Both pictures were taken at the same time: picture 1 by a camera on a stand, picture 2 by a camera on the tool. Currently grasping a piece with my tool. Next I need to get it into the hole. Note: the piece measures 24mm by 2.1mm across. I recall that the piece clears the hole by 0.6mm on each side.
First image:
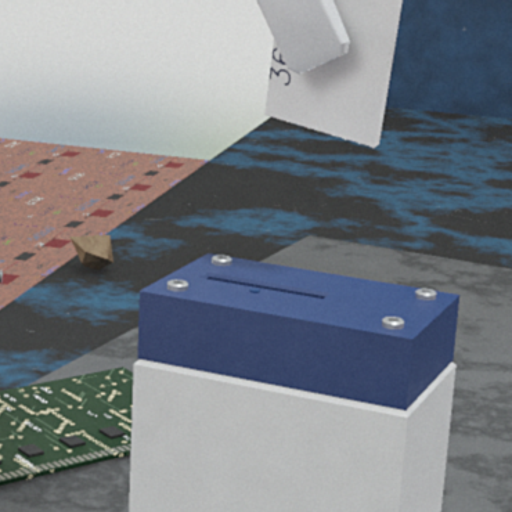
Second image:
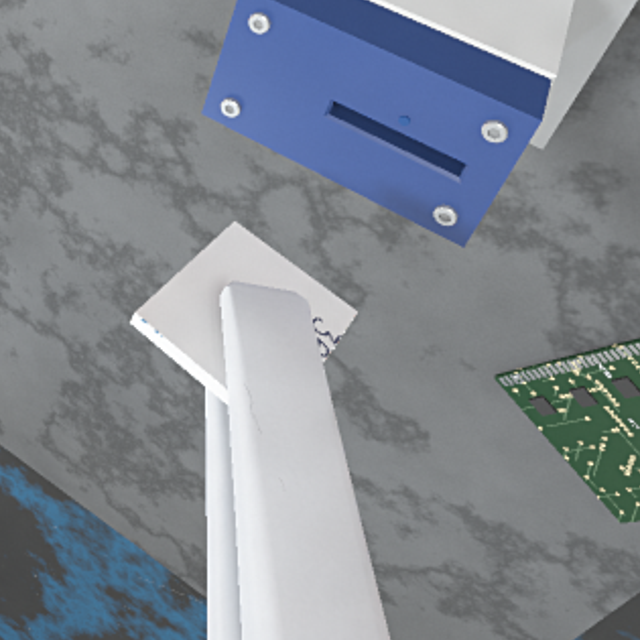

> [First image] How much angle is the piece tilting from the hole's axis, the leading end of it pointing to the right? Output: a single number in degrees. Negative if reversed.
-4

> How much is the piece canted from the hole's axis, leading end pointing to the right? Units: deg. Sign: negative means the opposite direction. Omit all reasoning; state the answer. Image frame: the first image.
-4

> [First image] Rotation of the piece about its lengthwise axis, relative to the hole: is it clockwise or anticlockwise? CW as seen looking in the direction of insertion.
clockwise

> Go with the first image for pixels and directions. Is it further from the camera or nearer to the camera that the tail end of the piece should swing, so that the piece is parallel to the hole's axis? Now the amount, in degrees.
12° further

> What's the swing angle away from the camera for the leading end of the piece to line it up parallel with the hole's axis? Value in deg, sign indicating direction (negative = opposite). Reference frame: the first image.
-12

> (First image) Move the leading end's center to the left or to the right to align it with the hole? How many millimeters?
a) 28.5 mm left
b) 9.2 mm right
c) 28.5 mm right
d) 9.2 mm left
d

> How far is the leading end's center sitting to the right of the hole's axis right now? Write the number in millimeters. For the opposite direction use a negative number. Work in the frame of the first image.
9.2

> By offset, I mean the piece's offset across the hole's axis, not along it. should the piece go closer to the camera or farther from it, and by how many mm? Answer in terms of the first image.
closer to the camera, 7.8 mm

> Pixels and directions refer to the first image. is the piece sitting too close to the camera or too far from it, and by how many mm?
too far from the camera, 7.8 mm
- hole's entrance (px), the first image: [264, 285]
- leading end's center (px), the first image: [321, 129]
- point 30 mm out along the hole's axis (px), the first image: [273, 136]
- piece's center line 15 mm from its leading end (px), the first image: [331, 57]
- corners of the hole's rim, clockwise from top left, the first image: [203, 277], [209, 273], [326, 293], [321, 297]
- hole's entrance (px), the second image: [394, 140]
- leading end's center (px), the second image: [292, 268]
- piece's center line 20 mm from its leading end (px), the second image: [238, 330]
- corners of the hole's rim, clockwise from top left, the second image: [333, 102], [466, 166], [458, 179], [327, 115]
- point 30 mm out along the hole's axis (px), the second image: [346, 244]
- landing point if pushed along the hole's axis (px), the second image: [345, 165]
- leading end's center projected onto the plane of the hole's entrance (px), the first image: [310, 277]
